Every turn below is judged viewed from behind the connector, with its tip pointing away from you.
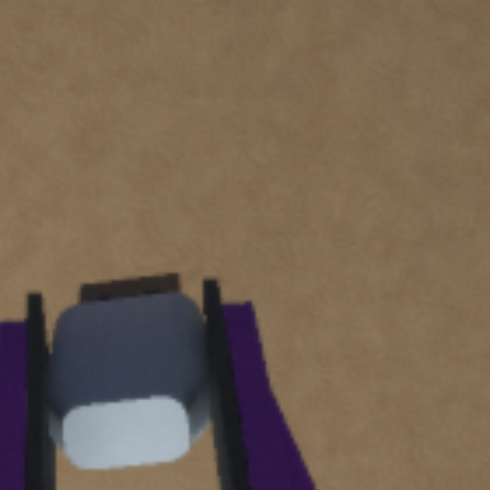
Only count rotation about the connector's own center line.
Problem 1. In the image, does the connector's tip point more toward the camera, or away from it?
away
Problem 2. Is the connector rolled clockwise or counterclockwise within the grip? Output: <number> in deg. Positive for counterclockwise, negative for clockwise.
4
